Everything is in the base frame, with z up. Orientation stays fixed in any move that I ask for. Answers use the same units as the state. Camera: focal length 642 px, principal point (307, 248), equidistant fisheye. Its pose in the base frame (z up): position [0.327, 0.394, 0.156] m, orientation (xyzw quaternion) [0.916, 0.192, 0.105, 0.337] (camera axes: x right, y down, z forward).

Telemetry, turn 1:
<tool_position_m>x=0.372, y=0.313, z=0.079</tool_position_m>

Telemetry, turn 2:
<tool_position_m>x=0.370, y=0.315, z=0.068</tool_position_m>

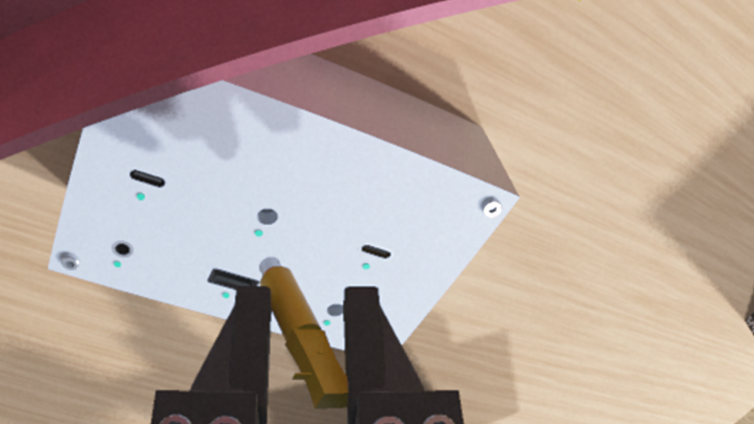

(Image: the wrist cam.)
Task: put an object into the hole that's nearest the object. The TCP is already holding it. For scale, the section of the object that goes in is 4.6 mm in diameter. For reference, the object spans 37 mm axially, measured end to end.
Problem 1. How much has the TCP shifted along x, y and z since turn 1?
x=-0.002, y=0.002, z=-0.011
